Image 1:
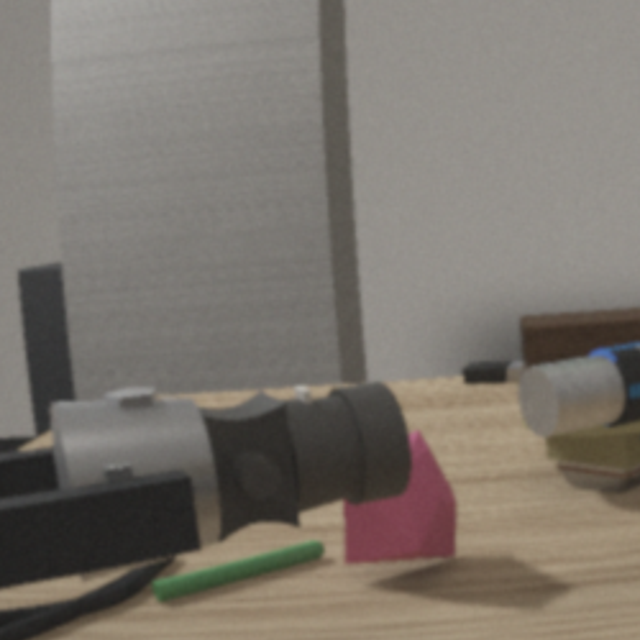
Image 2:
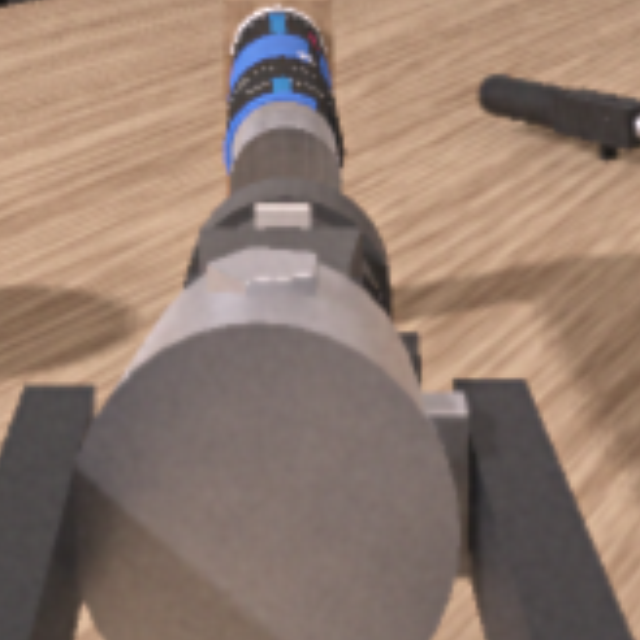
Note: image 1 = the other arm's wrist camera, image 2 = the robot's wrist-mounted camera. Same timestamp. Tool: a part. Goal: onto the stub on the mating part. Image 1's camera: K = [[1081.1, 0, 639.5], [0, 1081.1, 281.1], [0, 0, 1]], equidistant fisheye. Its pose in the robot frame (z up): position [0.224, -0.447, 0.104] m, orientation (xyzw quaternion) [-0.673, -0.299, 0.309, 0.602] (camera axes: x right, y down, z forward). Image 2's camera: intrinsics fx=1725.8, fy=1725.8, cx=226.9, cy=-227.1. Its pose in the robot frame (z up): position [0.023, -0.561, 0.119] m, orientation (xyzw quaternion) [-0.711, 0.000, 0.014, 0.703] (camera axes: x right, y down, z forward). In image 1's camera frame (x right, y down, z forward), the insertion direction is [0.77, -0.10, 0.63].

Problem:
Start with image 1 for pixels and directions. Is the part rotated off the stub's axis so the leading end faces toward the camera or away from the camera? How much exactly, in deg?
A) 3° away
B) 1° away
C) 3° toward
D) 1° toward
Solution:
C
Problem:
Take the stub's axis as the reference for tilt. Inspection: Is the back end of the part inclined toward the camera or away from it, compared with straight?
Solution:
The back end is inclined 3° away from the camera.
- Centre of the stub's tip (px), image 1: (537, 402)
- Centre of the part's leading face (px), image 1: (388, 439)
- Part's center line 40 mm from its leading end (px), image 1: (200, 471)
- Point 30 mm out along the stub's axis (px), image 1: (418, 424)
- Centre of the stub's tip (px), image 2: (286, 183)
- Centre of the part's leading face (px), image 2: (289, 275)
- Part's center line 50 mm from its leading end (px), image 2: (271, 444)
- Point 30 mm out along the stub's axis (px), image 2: (289, 243)
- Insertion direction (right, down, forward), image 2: [0.02, -0.01, 1.00]
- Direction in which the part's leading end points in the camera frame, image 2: [0.07, -0.02, 1.00]
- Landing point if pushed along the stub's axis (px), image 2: (285, 196)
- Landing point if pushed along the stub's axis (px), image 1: (538, 410)
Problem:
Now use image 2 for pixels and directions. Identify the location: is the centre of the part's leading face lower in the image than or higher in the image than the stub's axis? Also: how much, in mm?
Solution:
Lower, 2 mm
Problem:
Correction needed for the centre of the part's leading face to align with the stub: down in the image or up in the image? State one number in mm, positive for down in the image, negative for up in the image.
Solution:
-2
